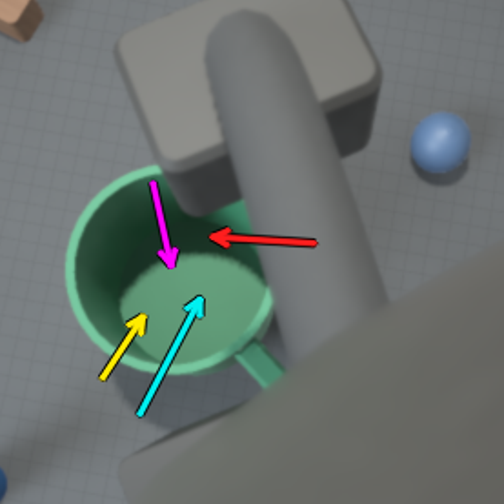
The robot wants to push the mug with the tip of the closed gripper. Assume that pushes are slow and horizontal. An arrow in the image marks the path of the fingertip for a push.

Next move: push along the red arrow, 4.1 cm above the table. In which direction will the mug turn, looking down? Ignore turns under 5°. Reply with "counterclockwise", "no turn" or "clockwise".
counterclockwise

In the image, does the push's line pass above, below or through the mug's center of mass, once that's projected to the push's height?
Above it

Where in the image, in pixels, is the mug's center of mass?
(195, 294)

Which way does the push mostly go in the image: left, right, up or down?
left
